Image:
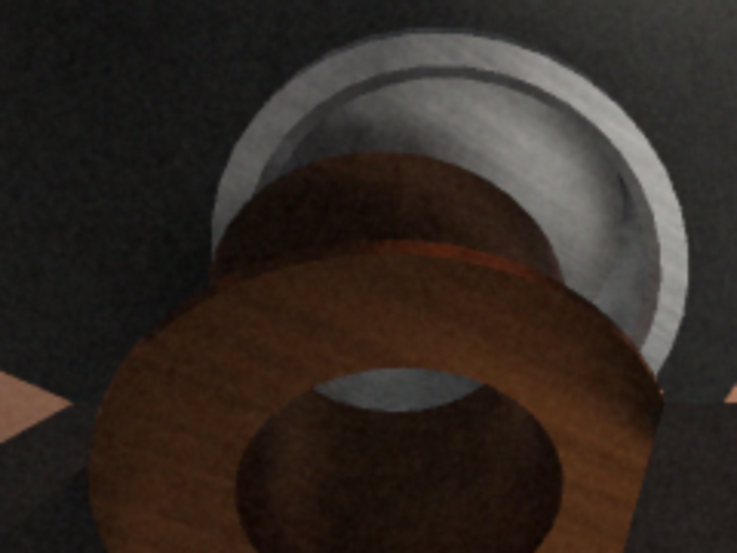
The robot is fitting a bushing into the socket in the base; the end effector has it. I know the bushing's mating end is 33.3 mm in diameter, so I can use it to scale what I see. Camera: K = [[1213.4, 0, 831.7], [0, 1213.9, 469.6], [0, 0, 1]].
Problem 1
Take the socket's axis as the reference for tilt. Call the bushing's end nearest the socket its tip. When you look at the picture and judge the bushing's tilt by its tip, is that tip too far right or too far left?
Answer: The tip is too far left.

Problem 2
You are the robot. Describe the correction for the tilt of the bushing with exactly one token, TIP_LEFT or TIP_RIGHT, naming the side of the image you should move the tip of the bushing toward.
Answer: TIP_RIGHT

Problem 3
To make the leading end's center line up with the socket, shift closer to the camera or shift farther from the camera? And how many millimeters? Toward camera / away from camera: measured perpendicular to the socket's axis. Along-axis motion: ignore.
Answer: closer, 3.3 mm

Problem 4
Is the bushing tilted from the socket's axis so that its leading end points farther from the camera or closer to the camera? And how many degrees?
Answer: closer, 12.1°

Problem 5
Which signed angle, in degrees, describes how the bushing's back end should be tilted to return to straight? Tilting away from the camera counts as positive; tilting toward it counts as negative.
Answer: -12.1°

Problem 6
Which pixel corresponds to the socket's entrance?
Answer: (462,272)

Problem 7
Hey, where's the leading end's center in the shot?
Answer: (395,308)

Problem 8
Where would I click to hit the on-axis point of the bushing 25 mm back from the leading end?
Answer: (404,464)

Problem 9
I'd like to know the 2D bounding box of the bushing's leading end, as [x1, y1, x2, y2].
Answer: [208, 151, 565, 440]

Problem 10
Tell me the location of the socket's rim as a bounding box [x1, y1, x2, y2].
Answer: [260, 80, 647, 439]

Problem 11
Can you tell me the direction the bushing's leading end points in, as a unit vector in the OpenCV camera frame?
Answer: [-0.29, -0.63, 0.72]

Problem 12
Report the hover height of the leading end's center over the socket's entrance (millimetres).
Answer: 3.9 mm

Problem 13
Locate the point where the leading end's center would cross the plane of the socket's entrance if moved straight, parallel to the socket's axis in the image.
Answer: (397,295)
